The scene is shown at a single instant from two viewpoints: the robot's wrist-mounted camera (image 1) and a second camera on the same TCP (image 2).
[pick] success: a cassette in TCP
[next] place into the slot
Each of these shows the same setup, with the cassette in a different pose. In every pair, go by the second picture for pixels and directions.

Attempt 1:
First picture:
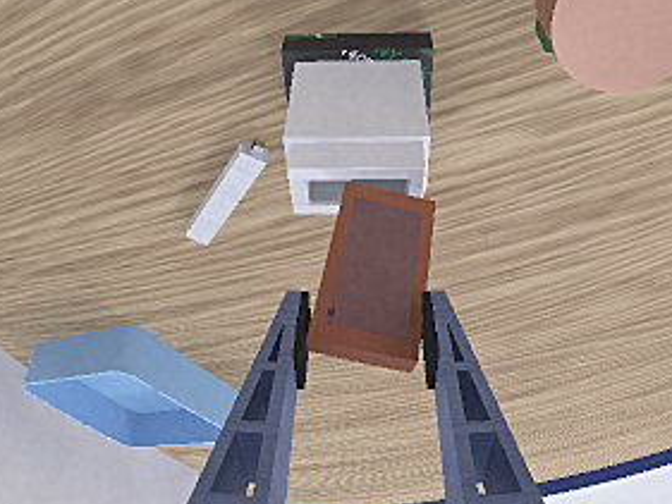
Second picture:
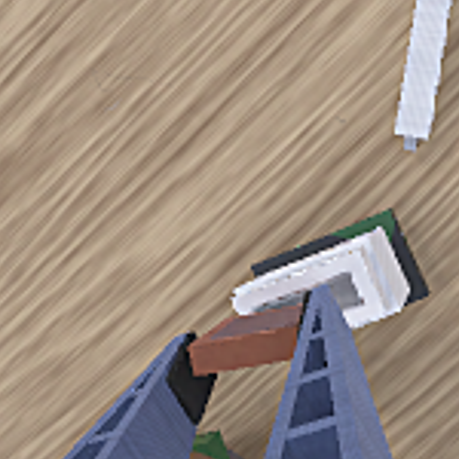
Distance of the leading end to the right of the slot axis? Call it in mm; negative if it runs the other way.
-8

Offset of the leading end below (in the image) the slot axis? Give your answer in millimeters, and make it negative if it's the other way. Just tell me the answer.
4

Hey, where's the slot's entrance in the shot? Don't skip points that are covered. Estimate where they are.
(307, 307)

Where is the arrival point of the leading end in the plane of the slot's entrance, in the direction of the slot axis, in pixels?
(278, 319)

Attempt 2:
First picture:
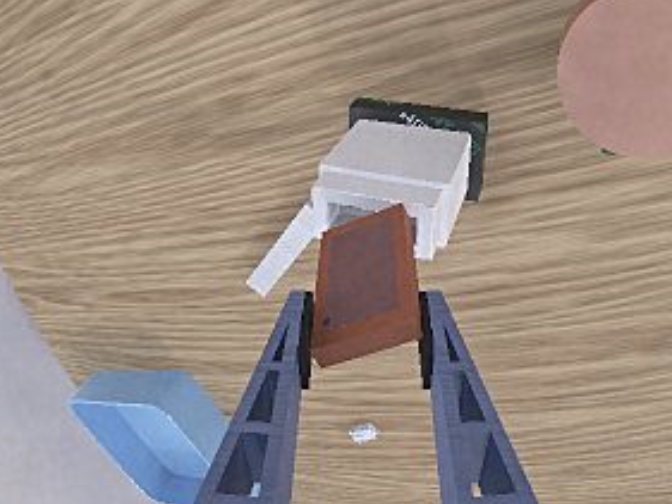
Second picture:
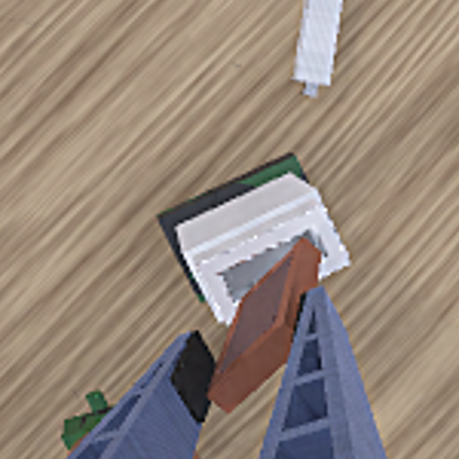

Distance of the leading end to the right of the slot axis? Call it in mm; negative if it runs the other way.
1

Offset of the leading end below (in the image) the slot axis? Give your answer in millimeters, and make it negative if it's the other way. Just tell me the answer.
2

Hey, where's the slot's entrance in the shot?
(274, 265)

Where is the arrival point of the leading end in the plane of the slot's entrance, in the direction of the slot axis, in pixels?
(277, 272)

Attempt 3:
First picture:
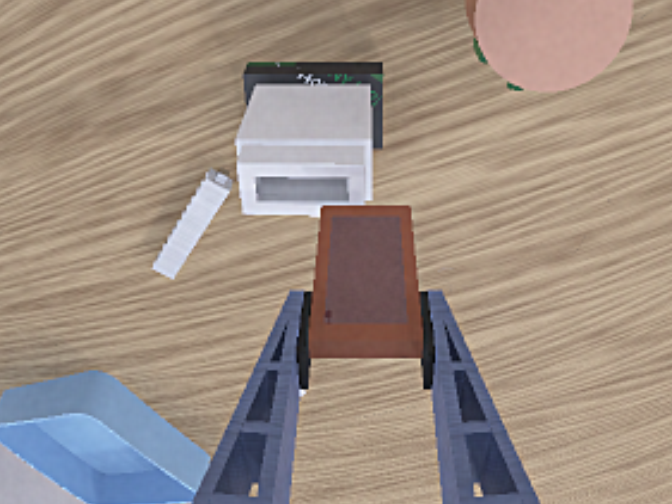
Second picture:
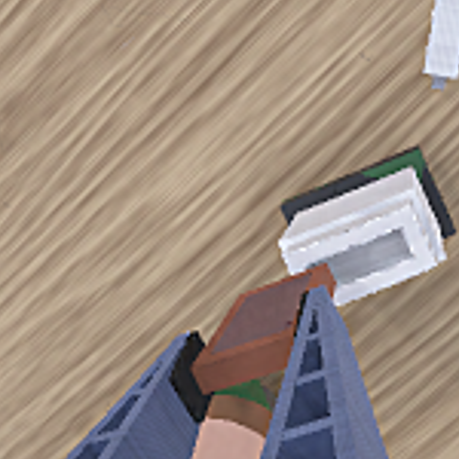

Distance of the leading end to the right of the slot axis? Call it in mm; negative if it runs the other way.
-16

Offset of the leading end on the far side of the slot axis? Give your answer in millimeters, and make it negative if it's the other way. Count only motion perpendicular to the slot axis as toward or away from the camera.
11

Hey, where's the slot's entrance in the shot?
(359, 262)

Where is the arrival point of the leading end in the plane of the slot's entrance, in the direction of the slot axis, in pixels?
(292, 280)

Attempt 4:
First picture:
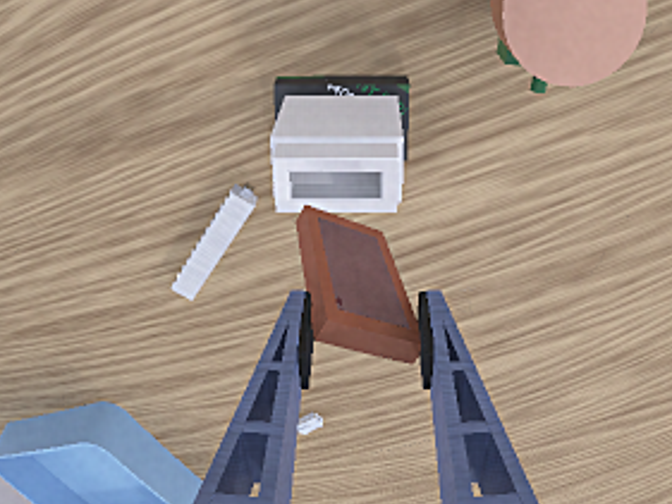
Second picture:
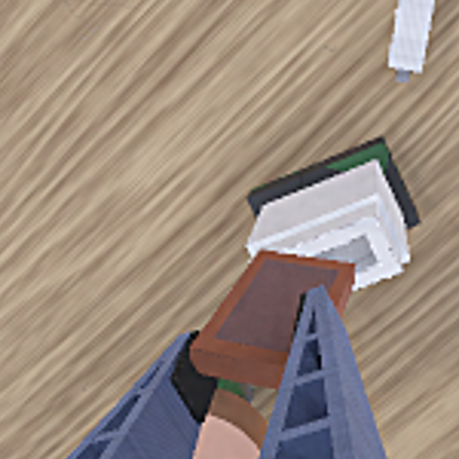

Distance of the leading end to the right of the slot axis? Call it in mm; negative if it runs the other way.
-5

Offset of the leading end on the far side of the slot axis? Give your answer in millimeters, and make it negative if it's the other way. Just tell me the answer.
-5

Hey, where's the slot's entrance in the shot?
(325, 268)

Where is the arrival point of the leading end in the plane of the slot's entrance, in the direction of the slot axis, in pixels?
(310, 250)

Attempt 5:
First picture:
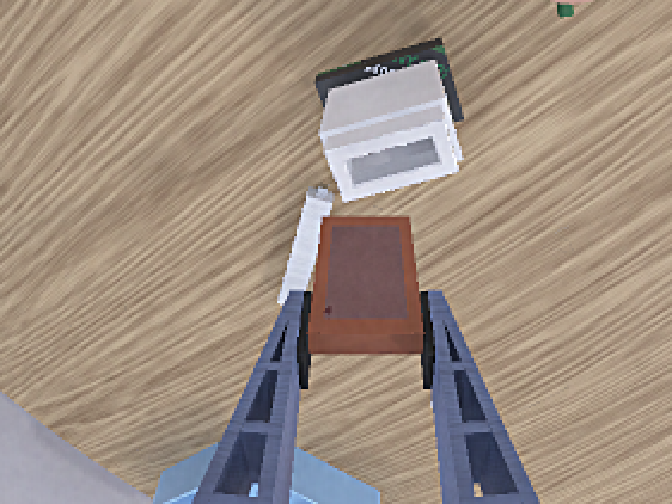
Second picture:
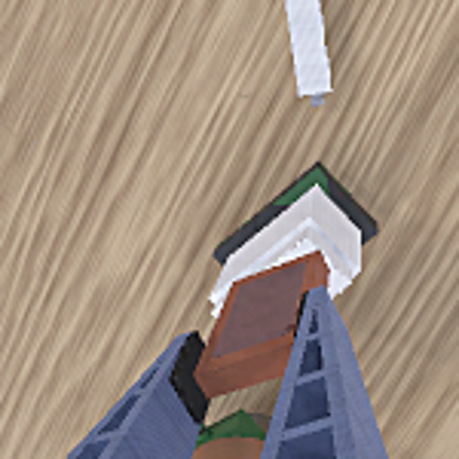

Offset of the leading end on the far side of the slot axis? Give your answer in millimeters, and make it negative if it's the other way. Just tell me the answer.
-14

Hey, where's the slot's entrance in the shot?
(280, 299)

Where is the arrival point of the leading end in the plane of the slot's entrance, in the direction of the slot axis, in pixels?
(286, 254)
